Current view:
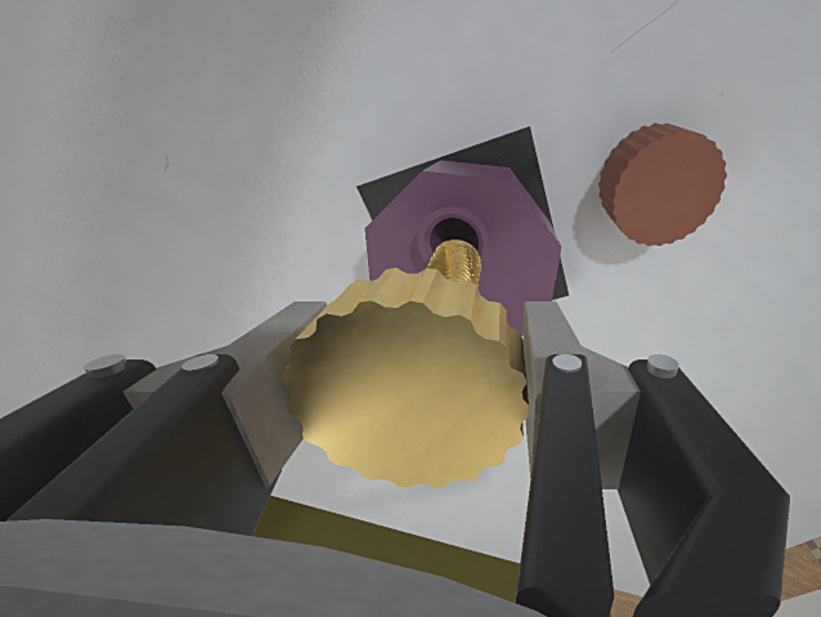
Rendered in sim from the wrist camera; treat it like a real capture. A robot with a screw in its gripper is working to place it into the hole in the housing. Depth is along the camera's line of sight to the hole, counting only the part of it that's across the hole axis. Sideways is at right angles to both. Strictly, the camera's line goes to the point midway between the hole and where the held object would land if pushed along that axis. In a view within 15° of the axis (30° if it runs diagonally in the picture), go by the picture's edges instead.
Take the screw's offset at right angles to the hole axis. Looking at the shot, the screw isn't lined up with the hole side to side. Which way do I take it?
Left
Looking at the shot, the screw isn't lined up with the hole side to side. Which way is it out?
Right
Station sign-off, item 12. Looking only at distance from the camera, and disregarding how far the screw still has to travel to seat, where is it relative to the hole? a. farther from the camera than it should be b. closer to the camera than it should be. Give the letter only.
a
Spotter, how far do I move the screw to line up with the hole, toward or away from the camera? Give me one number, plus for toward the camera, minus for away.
+2 mm
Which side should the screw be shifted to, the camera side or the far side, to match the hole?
The camera side, 2 mm.
